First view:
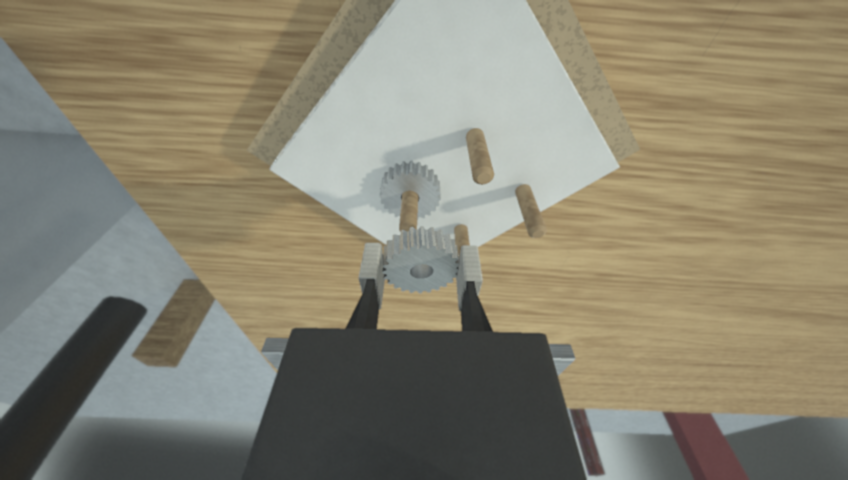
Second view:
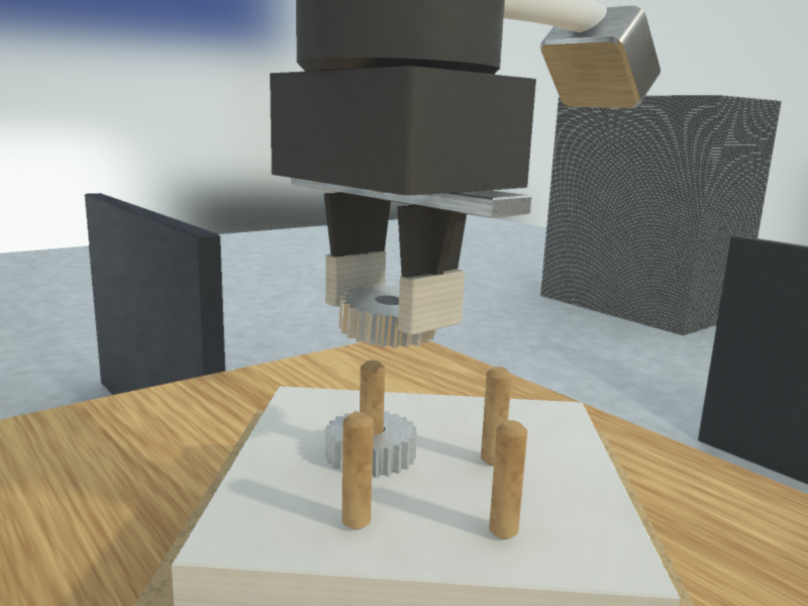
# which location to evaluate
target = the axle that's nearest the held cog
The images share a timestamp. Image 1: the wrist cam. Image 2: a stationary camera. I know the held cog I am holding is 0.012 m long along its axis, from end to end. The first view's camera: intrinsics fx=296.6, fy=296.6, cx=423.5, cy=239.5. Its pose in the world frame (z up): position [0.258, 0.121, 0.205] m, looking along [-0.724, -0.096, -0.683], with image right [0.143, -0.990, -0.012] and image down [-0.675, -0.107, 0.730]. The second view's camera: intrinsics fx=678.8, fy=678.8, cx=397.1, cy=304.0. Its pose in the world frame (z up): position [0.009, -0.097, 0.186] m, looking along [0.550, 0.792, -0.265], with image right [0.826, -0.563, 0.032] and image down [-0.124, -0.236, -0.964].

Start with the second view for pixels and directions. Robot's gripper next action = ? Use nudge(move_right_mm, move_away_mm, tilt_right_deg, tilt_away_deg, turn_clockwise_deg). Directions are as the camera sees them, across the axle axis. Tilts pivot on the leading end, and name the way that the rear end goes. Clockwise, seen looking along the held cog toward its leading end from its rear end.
nudge(-5.2, 4.8, -3, 3, 0)
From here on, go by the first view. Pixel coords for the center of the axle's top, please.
(407, 231)
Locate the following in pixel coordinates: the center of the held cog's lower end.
(420, 252)
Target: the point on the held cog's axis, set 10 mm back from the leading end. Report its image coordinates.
(421, 268)
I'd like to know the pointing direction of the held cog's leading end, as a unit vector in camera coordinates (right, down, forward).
[-0.07, -0.73, 0.68]
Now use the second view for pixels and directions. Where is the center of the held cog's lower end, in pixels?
(387, 329)
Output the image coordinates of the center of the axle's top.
(372, 362)
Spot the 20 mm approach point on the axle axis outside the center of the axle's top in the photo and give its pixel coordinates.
(374, 313)
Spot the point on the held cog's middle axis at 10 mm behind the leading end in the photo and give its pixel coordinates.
(389, 304)
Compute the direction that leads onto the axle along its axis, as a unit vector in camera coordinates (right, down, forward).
[-0.03, 0.96, 0.26]
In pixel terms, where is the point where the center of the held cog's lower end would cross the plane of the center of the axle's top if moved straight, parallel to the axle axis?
(386, 367)
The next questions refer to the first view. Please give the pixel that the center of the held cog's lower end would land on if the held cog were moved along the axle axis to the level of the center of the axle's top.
(420, 230)
